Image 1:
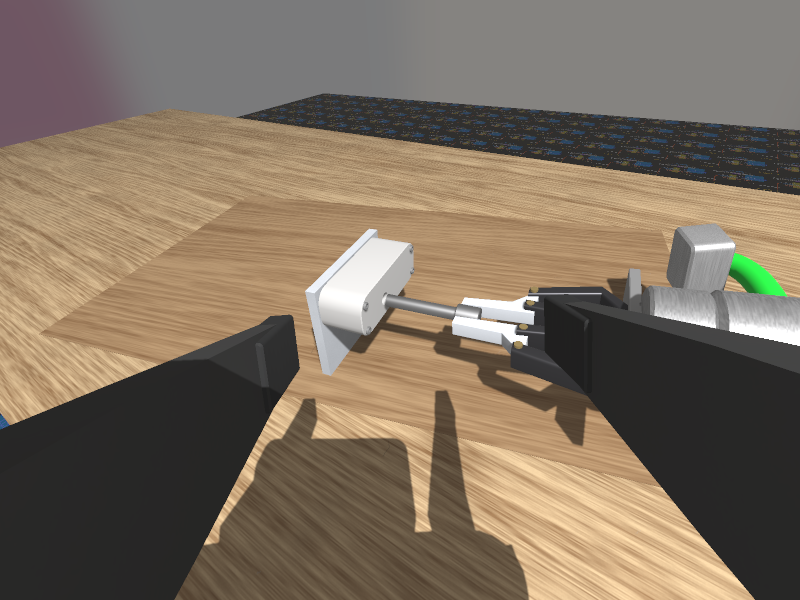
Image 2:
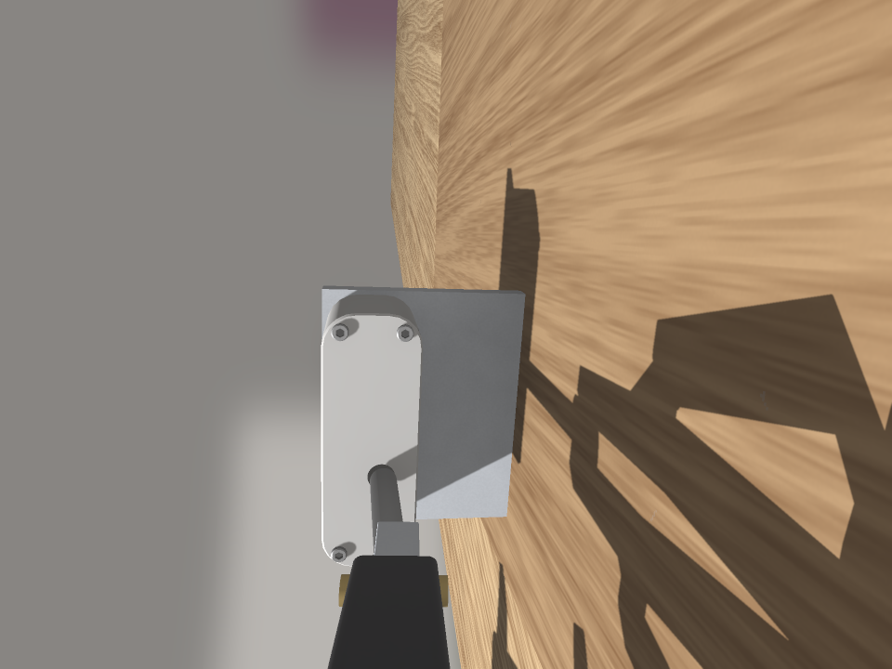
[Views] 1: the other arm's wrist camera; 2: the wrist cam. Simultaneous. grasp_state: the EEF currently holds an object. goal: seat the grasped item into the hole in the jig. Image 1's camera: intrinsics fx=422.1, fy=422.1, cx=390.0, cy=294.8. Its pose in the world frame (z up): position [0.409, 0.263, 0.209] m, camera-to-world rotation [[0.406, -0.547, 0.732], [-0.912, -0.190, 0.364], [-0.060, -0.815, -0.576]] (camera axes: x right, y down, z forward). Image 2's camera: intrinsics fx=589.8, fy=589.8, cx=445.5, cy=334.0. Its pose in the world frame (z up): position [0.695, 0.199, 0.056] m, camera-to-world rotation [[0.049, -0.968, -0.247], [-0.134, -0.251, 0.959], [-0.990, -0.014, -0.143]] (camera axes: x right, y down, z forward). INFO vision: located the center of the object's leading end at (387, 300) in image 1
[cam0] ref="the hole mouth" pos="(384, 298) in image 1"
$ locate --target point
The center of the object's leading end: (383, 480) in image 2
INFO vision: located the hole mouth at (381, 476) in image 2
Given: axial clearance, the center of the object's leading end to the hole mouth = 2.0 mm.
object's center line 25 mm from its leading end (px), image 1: (424, 307)
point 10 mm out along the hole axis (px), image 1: (399, 301)
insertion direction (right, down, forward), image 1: [-0.91, -0.19, 0.36]
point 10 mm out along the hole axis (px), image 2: (382, 493)
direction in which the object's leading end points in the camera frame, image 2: [-0.15, -0.22, 0.96]
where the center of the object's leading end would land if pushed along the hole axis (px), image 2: (383, 477)
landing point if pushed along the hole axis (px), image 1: (384, 299)
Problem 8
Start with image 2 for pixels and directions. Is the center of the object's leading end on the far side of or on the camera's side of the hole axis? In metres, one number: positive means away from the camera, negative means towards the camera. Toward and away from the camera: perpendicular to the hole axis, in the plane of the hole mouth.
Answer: +0.0002
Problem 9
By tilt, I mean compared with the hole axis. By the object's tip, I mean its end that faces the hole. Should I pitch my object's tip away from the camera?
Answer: No.
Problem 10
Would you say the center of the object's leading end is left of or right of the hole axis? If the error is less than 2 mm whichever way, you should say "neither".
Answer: neither
